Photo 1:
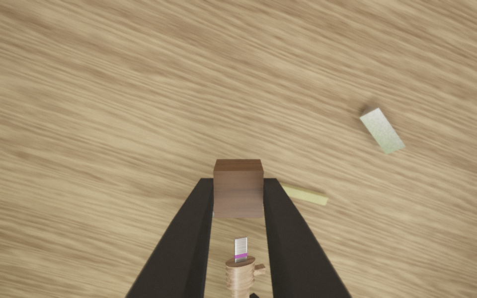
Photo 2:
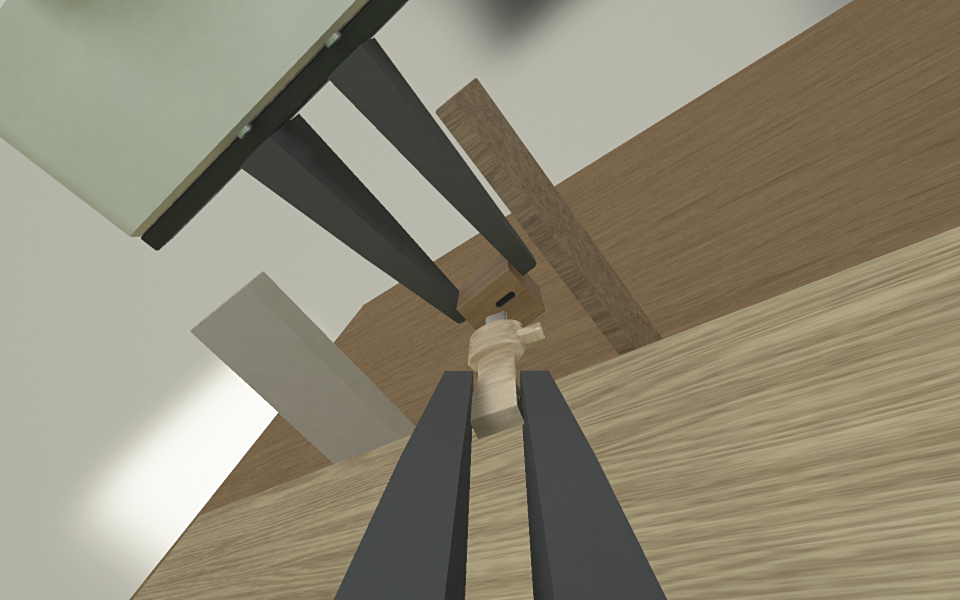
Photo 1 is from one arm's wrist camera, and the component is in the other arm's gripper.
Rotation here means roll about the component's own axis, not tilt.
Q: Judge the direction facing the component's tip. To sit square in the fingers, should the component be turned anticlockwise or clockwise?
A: Anticlockwise
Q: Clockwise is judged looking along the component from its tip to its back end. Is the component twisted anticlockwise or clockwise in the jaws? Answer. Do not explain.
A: Clockwise
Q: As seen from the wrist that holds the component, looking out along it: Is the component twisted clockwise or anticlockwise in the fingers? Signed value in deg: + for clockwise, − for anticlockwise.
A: -21
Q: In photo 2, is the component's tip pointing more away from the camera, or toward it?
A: Away
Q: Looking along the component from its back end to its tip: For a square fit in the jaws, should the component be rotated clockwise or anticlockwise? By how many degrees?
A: Clockwise, 21°
